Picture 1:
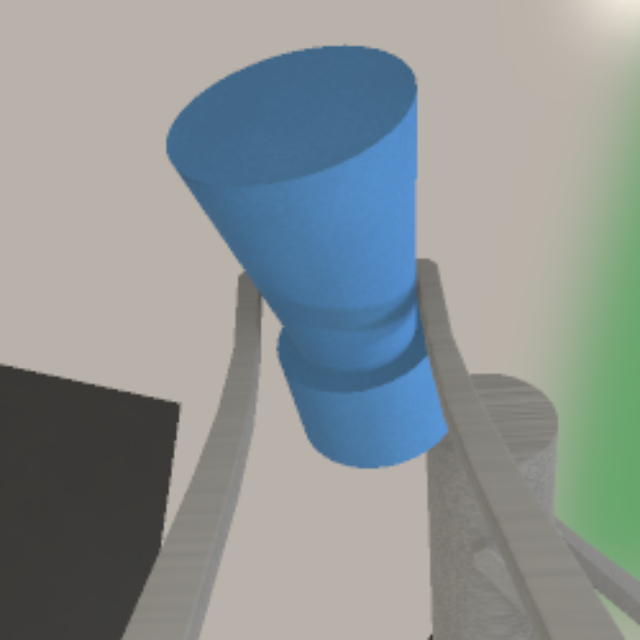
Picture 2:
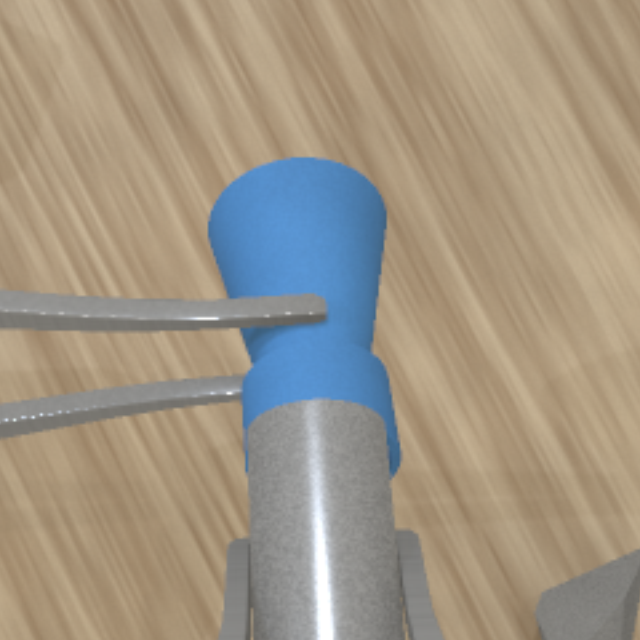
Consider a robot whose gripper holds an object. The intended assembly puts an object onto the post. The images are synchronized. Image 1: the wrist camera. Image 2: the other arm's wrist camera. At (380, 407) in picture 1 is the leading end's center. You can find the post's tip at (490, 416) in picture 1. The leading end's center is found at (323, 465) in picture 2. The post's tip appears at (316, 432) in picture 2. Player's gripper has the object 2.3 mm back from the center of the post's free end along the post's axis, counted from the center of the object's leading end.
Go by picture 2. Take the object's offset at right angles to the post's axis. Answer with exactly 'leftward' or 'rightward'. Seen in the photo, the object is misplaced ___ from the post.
rightward

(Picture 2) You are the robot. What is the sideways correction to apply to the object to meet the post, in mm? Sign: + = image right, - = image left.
-0.8 mm

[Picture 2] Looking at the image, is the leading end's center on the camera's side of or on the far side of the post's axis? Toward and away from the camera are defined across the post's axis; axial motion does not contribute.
far side

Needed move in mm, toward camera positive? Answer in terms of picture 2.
16.6 mm

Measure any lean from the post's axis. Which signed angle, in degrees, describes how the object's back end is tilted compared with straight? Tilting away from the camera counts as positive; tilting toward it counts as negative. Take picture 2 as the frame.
+10°

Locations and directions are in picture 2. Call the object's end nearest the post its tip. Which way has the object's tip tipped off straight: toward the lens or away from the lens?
Toward the lens, by 10°.

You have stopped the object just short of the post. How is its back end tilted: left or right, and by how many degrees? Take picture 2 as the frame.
Left, 2°
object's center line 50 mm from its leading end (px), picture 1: (297, 137)
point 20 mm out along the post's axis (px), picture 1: (491, 312)
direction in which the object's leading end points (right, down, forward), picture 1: [0.29, 0.82, 0.49]
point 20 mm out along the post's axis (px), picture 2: (308, 314)
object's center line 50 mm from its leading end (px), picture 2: (299, 244)
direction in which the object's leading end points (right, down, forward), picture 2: [0.04, 0.78, -0.62]
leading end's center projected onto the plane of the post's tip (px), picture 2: (324, 479)
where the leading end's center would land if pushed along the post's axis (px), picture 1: (381, 418)
